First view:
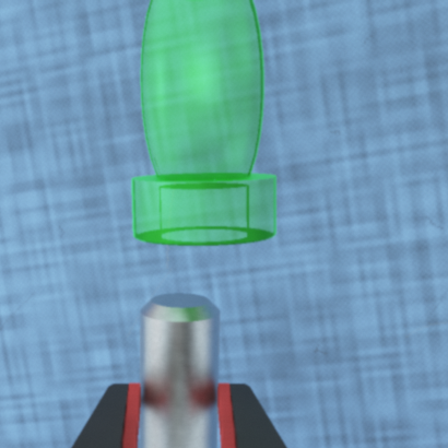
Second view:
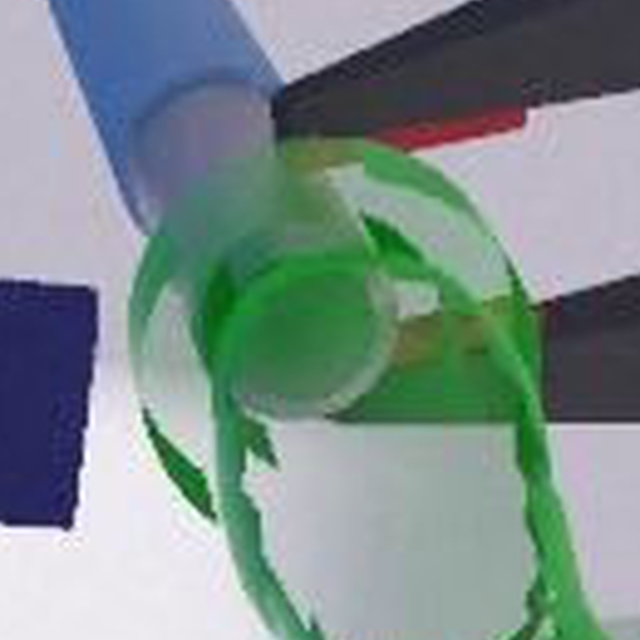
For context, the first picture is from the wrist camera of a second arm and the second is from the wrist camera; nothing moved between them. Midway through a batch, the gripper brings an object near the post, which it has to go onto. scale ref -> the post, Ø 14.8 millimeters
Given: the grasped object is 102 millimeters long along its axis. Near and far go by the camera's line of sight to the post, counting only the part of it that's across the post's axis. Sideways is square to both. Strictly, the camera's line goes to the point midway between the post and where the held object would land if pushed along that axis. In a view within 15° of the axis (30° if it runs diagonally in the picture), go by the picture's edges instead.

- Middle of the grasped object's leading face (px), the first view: (204, 235)
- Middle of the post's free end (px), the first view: (180, 300)
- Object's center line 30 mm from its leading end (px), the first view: (202, 63)
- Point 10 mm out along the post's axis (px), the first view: (181, 246)
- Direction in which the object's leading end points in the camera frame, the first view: [0.02, 0.98, 0.18]
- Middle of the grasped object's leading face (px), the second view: (321, 322)
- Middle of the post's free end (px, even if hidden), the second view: (301, 330)
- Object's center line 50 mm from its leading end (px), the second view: (442, 624)
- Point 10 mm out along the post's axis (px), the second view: (322, 372)
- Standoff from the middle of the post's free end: 12.2 mm
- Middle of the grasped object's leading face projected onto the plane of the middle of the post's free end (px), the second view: (295, 272)
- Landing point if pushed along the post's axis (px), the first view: (203, 300)

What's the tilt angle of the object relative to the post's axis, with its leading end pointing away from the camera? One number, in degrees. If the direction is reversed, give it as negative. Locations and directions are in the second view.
-1

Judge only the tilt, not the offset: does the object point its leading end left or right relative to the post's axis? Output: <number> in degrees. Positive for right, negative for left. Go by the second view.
2

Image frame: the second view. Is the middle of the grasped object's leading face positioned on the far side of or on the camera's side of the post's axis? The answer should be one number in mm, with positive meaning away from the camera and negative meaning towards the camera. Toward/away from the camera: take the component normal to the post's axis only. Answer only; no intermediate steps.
-4.0

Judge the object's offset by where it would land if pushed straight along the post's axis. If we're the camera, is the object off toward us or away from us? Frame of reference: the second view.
toward us
